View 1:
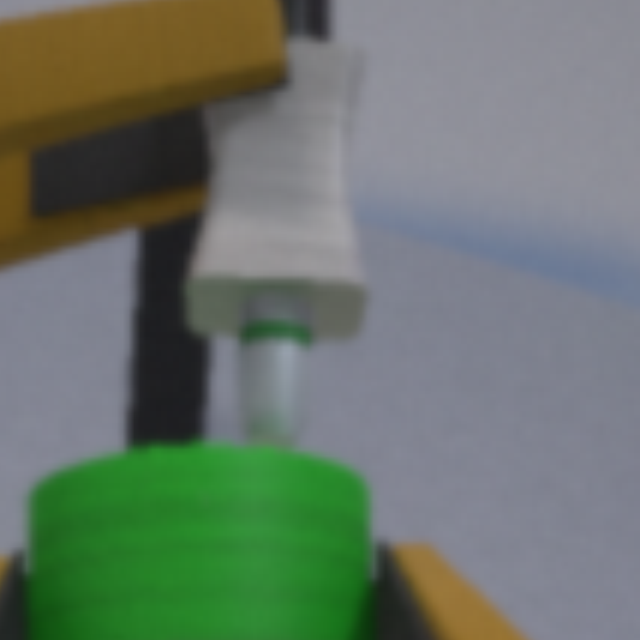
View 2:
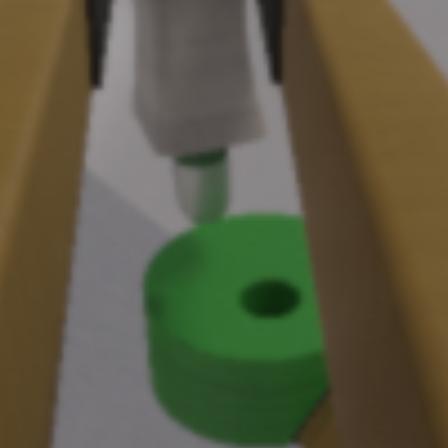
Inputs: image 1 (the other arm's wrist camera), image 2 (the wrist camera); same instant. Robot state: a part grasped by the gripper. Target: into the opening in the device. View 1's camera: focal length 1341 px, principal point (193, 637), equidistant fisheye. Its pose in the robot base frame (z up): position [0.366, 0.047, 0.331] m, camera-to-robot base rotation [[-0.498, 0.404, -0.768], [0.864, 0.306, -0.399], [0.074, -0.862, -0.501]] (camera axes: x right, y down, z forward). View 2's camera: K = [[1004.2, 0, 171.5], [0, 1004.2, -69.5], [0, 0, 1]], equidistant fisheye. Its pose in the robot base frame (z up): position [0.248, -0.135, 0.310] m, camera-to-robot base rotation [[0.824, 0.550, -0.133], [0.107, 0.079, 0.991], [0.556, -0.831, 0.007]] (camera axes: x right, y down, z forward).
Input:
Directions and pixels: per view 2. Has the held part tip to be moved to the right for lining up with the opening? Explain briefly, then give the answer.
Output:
Tip at (205, 214), opening at (269, 297)
Gap along the axis ≈ 7.0 mm
Pushed straight in, it lands at (207, 256)
Its miss has a component of 61.2 px to the left
Scale that way ≈ 7.61 px/mm
Offset = 61.2 / 7.61 = 8.0 mm
Answer: yes

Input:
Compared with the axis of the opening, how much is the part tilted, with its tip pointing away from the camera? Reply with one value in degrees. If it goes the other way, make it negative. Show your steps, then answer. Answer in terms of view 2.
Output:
If it were straight, the part would be seen about 55° from end-on
It's seen about 59° from end-on
Its rear end leans 59 - 55 = 4° further from the camera, so its tip points nearer to the camera
Answer: -4

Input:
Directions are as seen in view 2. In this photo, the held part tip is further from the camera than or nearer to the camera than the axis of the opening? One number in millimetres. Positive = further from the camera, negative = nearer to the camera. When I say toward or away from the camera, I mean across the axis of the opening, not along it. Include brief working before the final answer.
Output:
View 2: tip at (205, 214), opening at (269, 297)
View 1: tip at (272, 442), opening at (157, 500)
Let g be the gap along the axis, d the offset away from view 2's camera, and s the offset to the right in view 2
s ≈ -8.0 mm
In view 2 it looks 11.0 mm out along the axis: 0.77 g + 0.64 d + 0.03 s = 11.0
In view 1 it looks 11.3 mm across the axis (right is positive): 0.94 d - 0.34 s = 11.3
Solving: g = 7.0 mm, d = 9.1 mm
Answer: 9.1
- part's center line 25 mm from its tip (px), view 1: (278, 215)
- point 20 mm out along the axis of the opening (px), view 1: (153, 301)
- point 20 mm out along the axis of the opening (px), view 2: (269, 166)
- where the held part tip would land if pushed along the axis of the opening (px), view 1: (275, 511)
